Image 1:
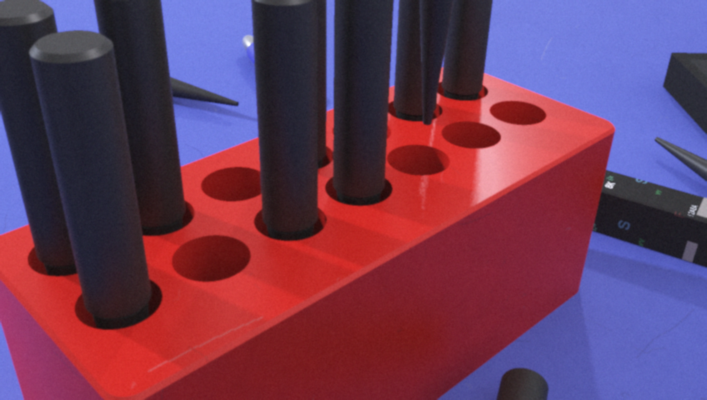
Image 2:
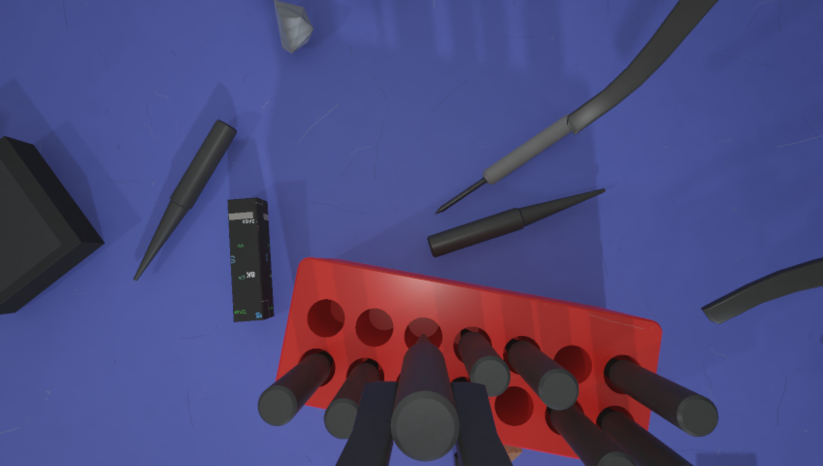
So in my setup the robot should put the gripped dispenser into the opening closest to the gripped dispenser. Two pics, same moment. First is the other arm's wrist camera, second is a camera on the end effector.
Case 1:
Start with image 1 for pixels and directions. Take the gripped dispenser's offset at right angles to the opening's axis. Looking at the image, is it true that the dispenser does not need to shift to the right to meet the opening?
Yes

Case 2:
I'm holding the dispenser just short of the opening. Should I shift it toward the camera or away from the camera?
I should shift it away from the camera.

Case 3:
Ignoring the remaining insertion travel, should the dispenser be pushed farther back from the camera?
Yes.

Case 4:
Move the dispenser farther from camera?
Yes
